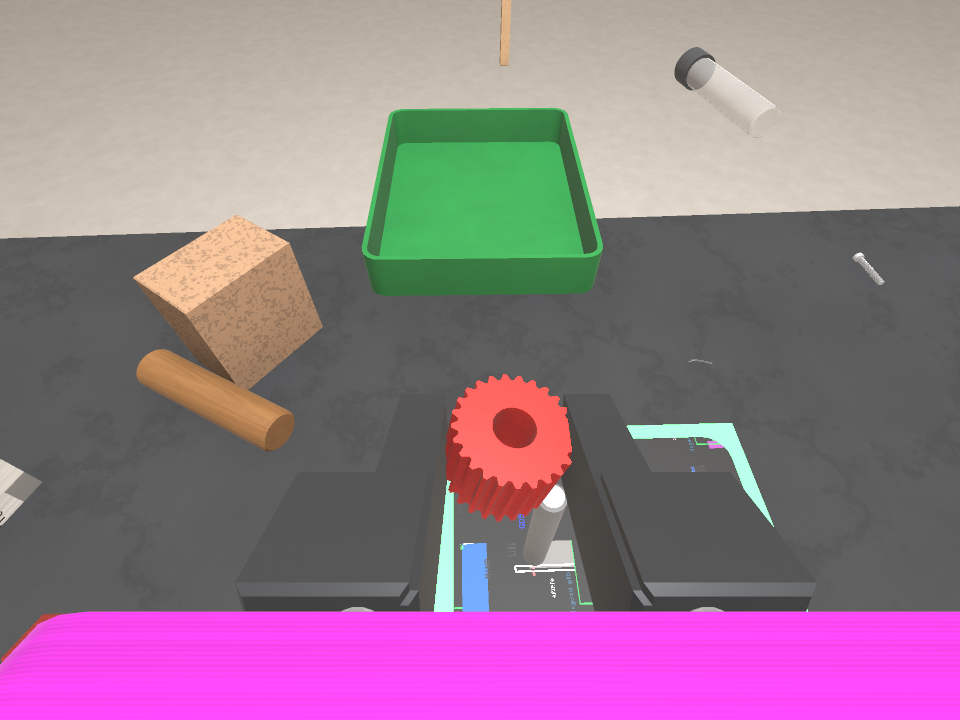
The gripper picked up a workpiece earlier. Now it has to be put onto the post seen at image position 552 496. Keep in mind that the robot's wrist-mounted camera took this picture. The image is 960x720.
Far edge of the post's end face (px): [554, 485]
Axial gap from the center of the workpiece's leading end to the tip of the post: 11 mm
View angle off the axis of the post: 22.8°
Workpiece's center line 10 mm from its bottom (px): [507, 443]
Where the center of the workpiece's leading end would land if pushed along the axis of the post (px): [495, 486]
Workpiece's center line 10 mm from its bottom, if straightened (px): [498, 443]
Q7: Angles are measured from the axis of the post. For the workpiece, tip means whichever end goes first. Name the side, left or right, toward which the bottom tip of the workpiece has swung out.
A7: left
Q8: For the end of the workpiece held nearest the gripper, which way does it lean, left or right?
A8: right
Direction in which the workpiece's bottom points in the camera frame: [-0.17, 0.60, 0.78]
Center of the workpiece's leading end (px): [497, 465]
